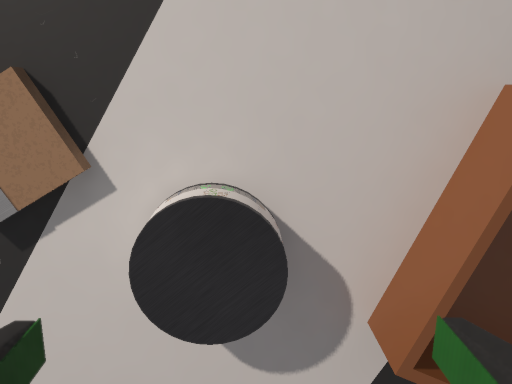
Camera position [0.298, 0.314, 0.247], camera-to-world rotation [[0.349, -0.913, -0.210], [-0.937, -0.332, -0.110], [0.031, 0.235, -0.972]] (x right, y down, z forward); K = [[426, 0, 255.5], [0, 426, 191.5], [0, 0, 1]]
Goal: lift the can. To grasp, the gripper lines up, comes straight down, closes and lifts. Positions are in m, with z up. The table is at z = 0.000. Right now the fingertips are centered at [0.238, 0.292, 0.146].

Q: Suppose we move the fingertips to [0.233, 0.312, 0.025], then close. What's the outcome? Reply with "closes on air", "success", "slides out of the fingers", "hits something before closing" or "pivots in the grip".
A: slides out of the fingers

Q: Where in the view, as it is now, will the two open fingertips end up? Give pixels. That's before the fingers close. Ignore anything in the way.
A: [106, 207] and [299, 207]
